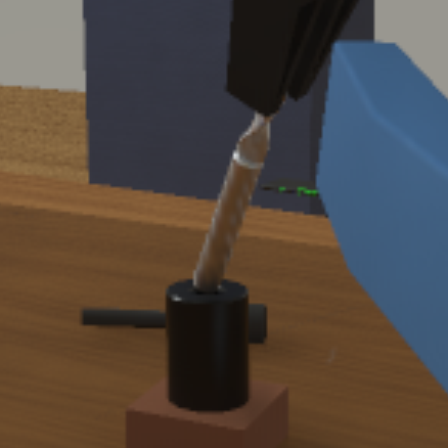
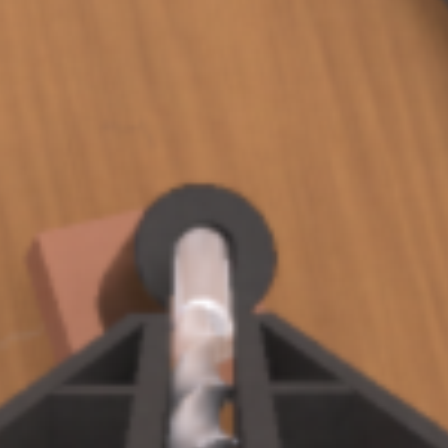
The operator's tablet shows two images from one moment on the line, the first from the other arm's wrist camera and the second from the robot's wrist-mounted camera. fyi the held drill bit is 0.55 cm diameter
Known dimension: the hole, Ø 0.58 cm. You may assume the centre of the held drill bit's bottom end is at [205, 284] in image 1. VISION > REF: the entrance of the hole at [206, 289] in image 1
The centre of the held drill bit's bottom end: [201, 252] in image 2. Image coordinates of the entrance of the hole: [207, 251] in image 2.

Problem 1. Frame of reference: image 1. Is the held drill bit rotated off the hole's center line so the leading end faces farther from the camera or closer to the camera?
farther
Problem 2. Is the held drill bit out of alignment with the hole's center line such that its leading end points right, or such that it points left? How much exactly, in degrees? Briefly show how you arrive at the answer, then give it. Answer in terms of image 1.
Leading end at [205, 284]
30 mm back along its center line: [243, 171]
If it were straight, that would be at [203, 133]
The difference has a component of 38.5 px right
At about 5.43 px/mm, that's 38.5 / 5.43 = 7.1 mm
Its upper end leans asin(7.1 / 30) = 14° that way, so its leading end points left
=> left, 14°
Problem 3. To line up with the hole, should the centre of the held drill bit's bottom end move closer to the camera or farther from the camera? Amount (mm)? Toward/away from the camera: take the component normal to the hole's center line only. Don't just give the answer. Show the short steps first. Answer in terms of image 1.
Image 1: leading end at [205, 284], hole at [206, 289]
Image 2: leading end at [201, 252], hole at [207, 251]
Let g be the gap along the axis, d the offset away from image 1's camera, and s the offset to the right in image 1
s ≈ -0.2 mm
In image 1 it looks 0.9 mm out along the axis: 0.96 g + 0.29 d = 0.9
In image 2 it looks -0.4 mm out along the axis: 0.38 g + 0.91 d - 0.19 s = -0.4
Solving: g = 1.2 mm, d = -1.0 mm
=> farther, 1.0 mm
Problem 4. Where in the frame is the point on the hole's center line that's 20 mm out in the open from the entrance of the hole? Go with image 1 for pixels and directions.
[205, 190]
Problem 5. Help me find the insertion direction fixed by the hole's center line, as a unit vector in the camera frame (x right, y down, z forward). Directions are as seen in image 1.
[0.04, 0.98, 0.19]
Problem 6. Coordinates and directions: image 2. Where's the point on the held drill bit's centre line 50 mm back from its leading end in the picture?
[202, 380]
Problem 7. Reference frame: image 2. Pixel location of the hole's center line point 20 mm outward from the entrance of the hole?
[254, 193]
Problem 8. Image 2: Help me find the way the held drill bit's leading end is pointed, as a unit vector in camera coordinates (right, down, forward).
[-0.03, -0.21, 0.98]
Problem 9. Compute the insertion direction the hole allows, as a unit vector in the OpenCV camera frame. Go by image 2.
[-0.27, 0.29, 0.92]
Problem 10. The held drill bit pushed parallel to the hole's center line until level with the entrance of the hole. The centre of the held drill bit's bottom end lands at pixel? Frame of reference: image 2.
[198, 256]
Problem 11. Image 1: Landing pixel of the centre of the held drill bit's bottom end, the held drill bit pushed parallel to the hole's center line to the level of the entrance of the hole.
[205, 290]
